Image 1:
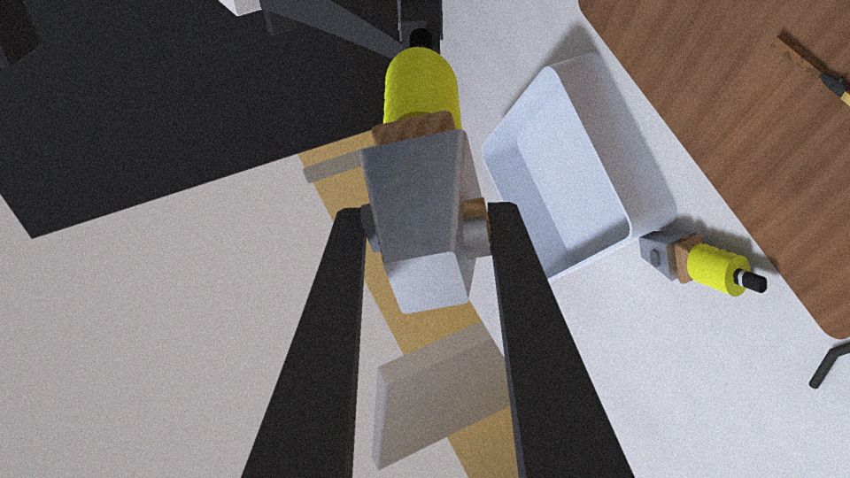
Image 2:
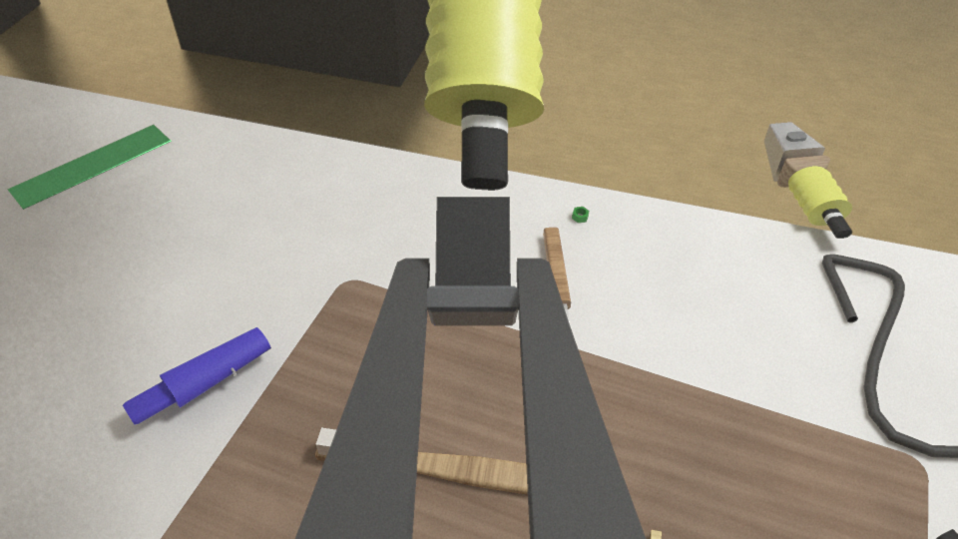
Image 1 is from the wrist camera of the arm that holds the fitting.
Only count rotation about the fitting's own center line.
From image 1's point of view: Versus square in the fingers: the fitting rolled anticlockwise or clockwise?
anticlockwise

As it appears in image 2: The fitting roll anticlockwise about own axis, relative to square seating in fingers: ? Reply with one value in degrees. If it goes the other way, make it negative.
-11.4

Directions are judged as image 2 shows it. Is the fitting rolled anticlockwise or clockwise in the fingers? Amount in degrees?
clockwise, 11.4°

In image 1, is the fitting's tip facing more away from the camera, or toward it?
away

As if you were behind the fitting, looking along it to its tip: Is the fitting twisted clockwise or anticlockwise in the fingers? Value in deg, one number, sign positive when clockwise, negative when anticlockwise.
-11.4
